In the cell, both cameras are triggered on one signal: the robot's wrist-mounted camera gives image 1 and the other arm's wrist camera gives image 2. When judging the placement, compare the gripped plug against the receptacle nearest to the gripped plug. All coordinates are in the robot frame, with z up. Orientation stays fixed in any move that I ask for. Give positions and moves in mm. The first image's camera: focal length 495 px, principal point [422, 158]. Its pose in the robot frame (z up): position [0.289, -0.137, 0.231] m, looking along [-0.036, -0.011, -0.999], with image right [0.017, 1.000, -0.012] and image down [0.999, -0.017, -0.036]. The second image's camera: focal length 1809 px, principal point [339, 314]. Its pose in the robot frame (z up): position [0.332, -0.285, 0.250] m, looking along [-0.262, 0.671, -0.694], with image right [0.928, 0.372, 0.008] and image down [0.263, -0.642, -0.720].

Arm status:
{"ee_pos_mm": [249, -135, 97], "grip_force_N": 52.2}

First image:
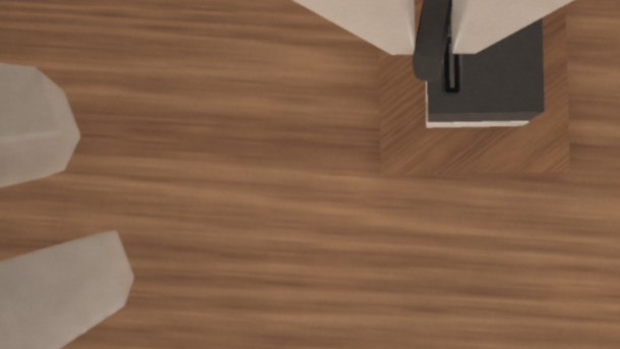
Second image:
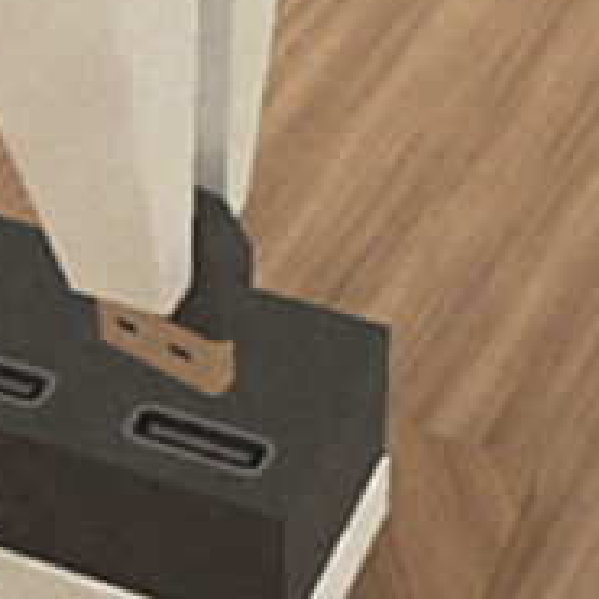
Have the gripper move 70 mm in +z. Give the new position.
[249, -135, 167]

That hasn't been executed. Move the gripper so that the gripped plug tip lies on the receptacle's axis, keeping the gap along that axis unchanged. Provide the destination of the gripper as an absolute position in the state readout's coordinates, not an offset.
[249, -128, 97]
